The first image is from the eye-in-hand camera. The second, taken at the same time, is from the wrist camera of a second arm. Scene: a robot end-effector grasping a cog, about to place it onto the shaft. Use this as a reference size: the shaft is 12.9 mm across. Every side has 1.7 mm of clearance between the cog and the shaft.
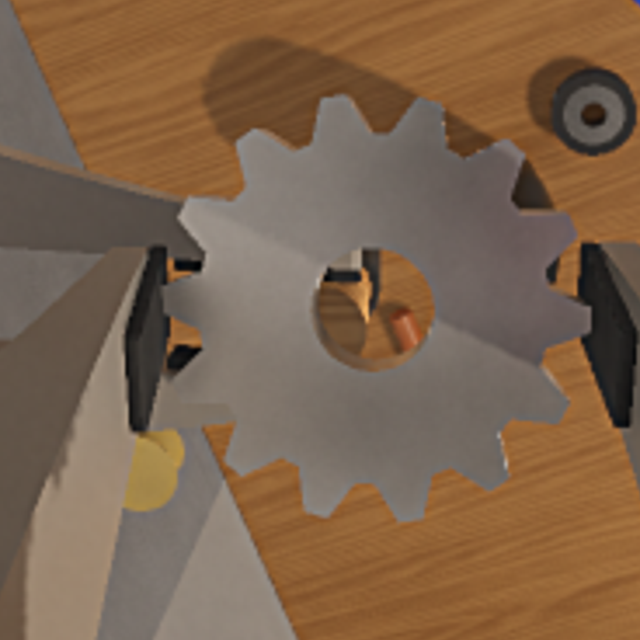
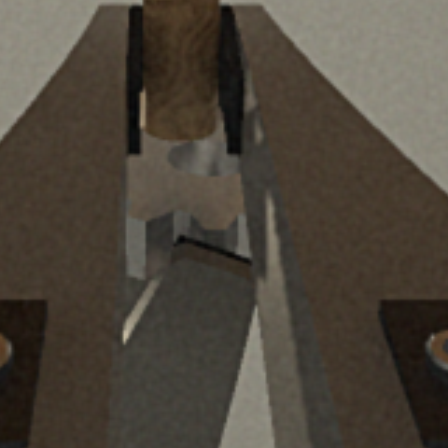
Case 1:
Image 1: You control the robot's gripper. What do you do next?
Swing the cog's rear end 3 degrees to the right, pivoting on its leading end. Shift the cog 7.9 mm to the left and 5.5 mm toward the bottom of the picture. Then push it straight on.
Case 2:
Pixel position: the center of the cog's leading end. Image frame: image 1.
(376, 300)
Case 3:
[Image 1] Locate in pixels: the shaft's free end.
(322, 331)
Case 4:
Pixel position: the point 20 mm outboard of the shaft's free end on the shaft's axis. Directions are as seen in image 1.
(315, 351)
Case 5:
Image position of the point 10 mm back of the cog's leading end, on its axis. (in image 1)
(372, 309)
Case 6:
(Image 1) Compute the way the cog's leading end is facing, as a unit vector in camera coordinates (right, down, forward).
[0.08, -0.05, 1.00]
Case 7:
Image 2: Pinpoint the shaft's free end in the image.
(179, 125)
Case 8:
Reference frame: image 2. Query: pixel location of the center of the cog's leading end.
(211, 157)
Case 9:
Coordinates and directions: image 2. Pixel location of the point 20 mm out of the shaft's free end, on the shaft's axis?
(177, 230)
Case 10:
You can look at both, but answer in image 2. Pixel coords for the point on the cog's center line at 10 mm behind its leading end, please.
(209, 209)
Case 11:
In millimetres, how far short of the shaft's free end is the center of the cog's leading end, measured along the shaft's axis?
9.6 mm
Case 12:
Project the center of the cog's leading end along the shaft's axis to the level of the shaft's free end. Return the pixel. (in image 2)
(212, 108)
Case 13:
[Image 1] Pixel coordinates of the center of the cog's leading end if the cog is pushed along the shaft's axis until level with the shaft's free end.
(376, 293)
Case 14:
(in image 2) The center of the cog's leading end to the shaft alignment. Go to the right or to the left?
left
